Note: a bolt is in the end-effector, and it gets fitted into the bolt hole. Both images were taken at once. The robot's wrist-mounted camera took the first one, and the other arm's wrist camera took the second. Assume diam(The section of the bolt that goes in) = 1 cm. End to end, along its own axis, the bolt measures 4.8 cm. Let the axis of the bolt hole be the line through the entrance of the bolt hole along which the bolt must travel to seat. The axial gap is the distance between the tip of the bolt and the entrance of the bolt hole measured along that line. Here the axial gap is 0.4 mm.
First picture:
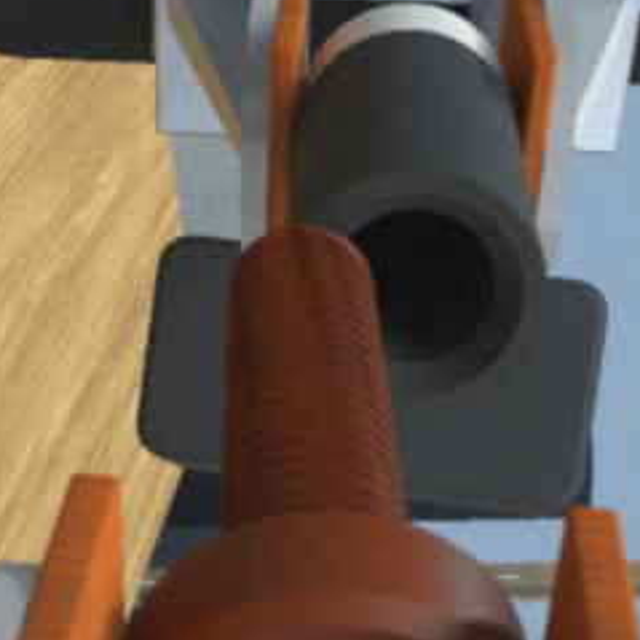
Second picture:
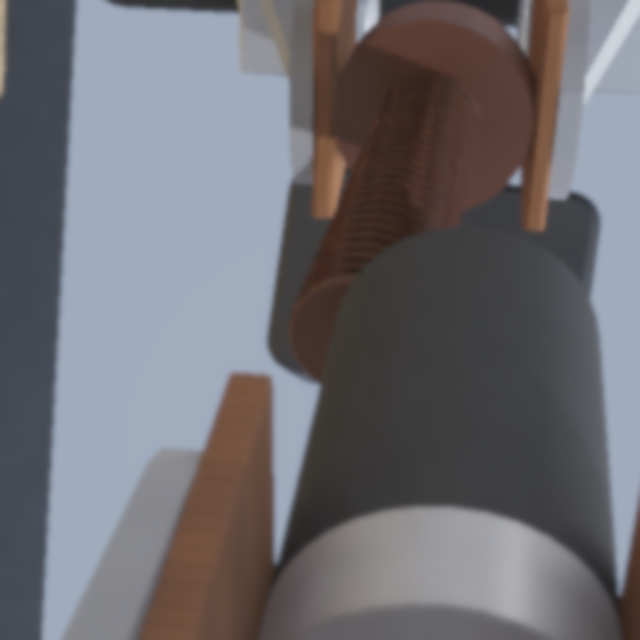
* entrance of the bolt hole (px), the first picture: [412, 299]
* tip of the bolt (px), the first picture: [299, 289]
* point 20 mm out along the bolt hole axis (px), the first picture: [419, 454]
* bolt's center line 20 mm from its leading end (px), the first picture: [308, 445]
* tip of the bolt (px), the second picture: [355, 341]
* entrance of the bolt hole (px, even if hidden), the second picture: [465, 347]
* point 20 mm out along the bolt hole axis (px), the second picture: [476, 219]
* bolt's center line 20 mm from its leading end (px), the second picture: [398, 217]
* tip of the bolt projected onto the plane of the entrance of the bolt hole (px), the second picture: [354, 345]
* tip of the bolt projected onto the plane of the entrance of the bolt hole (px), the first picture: [299, 287]

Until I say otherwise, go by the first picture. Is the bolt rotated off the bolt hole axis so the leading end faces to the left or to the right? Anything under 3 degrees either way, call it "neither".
left

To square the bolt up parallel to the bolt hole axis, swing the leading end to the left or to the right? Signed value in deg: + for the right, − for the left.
4

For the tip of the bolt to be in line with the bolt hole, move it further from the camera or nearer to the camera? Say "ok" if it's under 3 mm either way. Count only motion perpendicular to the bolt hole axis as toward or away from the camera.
ok

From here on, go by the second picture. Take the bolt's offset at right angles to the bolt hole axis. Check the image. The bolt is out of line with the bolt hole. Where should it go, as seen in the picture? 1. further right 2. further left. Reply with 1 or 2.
1

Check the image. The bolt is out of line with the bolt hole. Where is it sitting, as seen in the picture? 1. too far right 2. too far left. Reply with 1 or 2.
2
